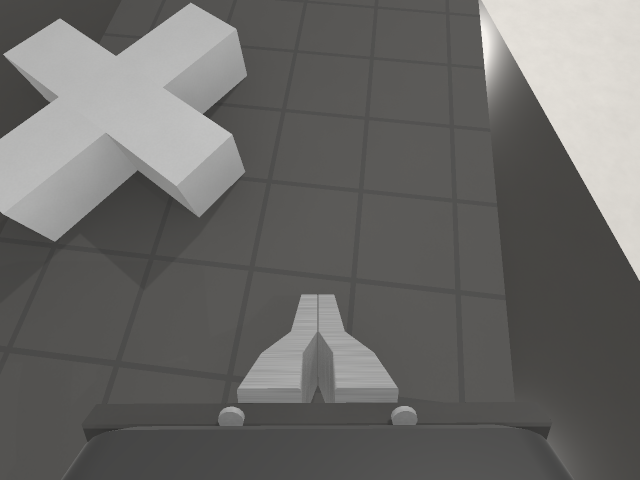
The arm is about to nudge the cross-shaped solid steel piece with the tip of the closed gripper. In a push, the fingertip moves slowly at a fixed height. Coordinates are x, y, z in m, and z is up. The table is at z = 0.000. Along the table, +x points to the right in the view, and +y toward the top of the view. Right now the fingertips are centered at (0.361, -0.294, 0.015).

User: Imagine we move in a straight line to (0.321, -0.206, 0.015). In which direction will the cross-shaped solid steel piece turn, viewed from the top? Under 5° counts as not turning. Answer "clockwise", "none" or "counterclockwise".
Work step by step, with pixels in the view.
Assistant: The push goes from (317, 319) to (225, 116).
In the view, it goes mostly up.
The center of mass is at (127, 114). Projected to the push's height, it's at (124, 111).
The push's line passes right of the center of mass.
Pushing up, right of the center of mass, turns it counterclockwise.
Answer: counterclockwise
